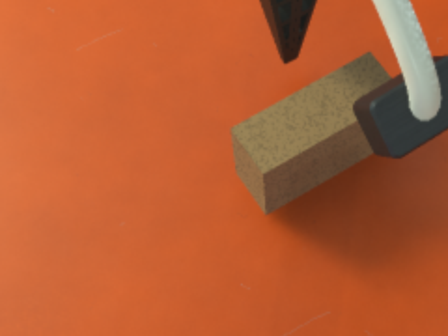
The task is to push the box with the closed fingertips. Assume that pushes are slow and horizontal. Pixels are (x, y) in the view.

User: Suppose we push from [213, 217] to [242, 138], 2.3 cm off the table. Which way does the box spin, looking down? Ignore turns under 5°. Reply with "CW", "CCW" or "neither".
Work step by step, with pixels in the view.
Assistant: In the view, it goes mostly up.
The center of mass is at [316, 134].
The push's line passes left of the center of mass.
Pushing up, left of the center of mass, turns it clockwise.
Answer: CW
